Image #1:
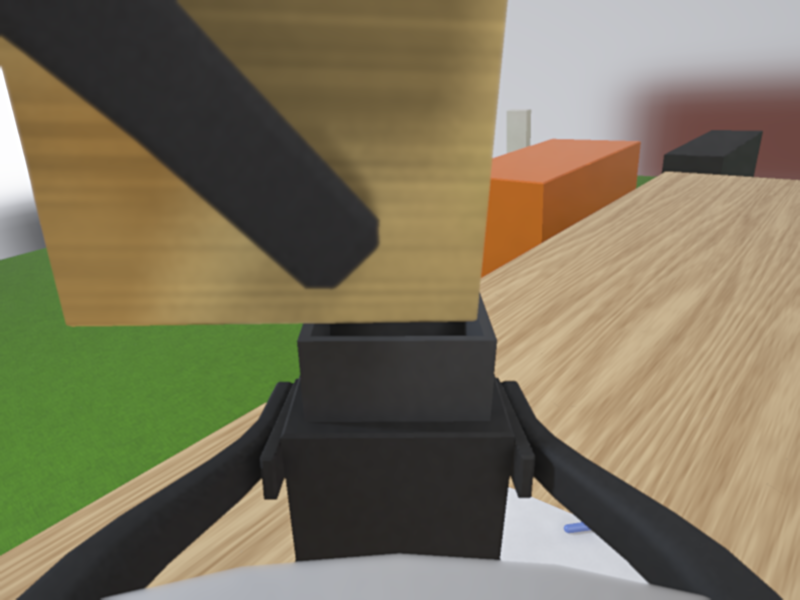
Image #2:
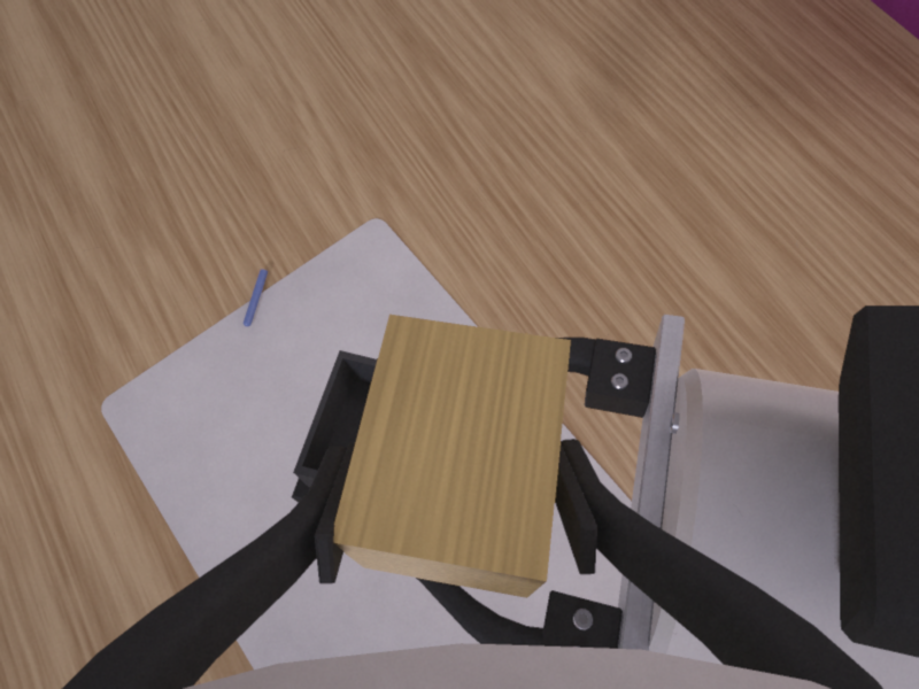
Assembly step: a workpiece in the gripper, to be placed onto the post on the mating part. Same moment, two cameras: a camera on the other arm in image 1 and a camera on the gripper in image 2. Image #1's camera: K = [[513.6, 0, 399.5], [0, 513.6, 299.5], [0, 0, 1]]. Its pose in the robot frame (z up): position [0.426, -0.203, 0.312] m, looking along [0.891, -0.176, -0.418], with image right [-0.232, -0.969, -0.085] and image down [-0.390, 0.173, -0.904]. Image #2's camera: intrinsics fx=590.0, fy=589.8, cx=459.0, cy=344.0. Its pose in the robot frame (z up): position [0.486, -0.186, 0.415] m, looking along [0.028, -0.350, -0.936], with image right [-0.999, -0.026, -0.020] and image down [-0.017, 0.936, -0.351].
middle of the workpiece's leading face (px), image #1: (295,268)
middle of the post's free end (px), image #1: (397,306)
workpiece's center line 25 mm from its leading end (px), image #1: (282,47)
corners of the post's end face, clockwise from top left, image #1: (318,280), (475,279), (497,340), (296,341)
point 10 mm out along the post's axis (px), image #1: (396,257)
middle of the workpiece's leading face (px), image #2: (461,483)
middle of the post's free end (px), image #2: (366,421)
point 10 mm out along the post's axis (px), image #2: (360,407)
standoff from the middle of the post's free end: 19 mm
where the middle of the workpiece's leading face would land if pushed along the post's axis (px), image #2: (461,499)
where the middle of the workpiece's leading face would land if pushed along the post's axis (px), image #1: (306,392)
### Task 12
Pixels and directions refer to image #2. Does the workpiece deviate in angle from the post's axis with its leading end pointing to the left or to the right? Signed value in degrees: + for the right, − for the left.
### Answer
1.0
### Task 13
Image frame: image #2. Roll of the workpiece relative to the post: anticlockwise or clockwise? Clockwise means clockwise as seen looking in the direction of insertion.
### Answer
anticlockwise
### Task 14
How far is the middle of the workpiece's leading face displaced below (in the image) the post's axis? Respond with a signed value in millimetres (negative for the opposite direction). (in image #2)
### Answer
19
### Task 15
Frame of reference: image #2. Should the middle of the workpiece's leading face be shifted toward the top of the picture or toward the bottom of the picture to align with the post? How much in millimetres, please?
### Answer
up, 19 mm
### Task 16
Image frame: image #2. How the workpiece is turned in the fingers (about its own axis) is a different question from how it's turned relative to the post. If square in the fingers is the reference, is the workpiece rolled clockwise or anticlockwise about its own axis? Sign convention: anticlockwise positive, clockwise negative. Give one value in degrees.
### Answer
-11.7
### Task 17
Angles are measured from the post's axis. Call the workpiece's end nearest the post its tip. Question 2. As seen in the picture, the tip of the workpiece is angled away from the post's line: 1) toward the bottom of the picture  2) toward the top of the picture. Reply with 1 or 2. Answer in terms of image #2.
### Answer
1
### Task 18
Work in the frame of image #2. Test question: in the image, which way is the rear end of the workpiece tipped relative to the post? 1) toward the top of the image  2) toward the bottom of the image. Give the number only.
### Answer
1
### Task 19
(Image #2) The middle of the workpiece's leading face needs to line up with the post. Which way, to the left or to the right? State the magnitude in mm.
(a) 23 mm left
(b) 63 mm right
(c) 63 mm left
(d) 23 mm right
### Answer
a
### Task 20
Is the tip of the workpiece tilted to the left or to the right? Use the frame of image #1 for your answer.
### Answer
The tip is tilted to the left.
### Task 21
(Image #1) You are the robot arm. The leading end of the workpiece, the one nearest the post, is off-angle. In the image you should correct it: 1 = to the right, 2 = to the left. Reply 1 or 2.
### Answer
1
